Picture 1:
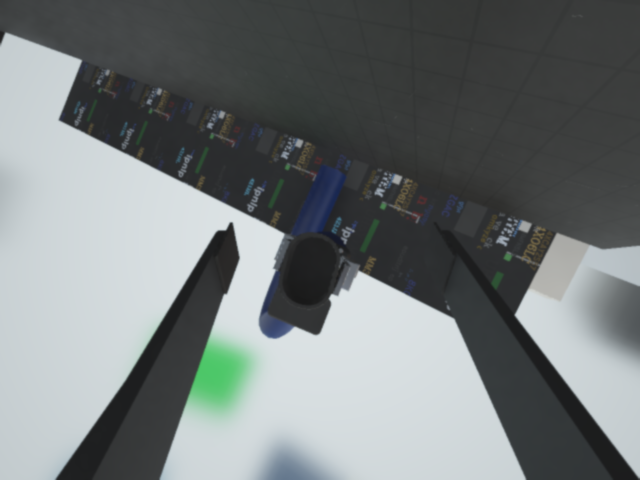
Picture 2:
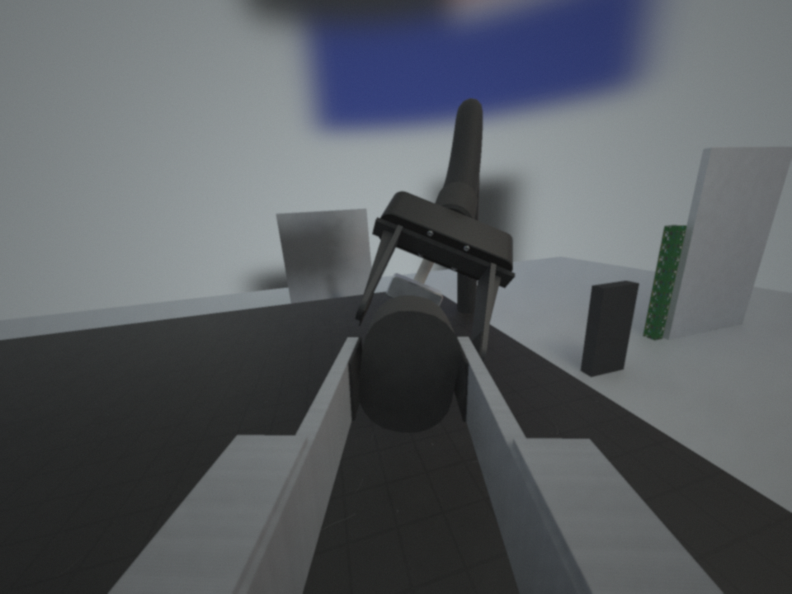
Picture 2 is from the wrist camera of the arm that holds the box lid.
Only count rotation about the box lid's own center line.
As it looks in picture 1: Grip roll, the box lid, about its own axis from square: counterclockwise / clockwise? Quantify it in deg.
counterclockwise, 8 degrees
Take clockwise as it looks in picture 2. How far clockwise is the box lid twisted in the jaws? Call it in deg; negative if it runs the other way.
+8
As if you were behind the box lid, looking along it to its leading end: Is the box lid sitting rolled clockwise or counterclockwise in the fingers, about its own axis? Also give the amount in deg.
clockwise, 8 degrees
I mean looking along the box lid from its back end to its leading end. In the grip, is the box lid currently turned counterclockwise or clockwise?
clockwise
